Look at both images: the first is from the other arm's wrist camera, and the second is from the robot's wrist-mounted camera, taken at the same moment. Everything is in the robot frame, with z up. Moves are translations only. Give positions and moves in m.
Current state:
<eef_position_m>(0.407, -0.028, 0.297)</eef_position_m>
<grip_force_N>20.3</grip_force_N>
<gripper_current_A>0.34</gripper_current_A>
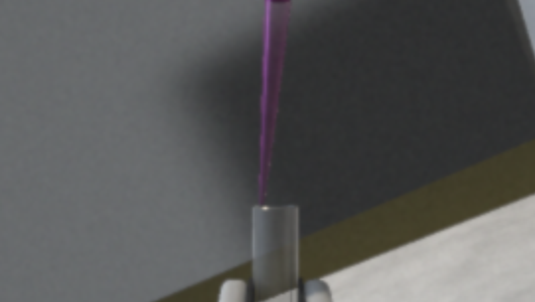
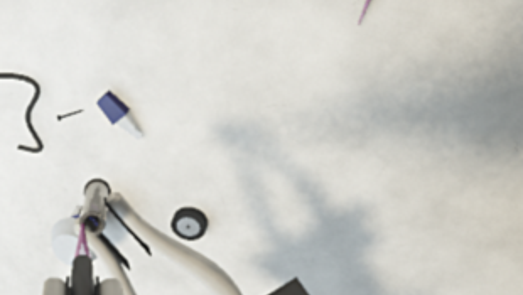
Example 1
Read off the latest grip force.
20.3 N
